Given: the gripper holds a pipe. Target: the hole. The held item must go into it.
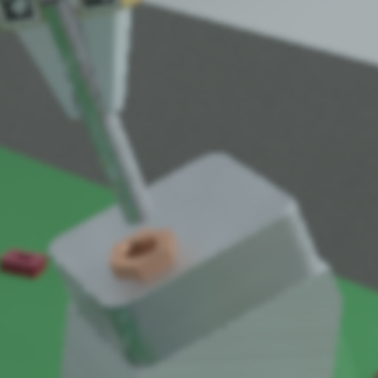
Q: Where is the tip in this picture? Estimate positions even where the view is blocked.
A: (139, 217)
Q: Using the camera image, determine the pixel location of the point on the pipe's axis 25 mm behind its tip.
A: (115, 155)
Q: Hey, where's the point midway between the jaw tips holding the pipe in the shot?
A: (96, 113)
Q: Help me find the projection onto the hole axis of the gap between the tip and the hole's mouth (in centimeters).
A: 0.7
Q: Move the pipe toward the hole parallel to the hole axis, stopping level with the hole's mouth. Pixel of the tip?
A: (147, 235)
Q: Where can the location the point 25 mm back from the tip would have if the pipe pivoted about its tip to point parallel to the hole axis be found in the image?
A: (112, 157)
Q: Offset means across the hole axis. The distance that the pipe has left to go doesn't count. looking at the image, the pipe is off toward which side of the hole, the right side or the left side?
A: the right side
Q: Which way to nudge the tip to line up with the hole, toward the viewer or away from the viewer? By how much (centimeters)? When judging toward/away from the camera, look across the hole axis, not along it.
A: Hard to tell from this view: somewhere between 1.2 cm toward and 0.1 cm toward. I'd look again from closer, or from another side.
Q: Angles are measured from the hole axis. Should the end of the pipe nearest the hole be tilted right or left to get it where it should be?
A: right
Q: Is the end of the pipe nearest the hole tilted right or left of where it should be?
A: left
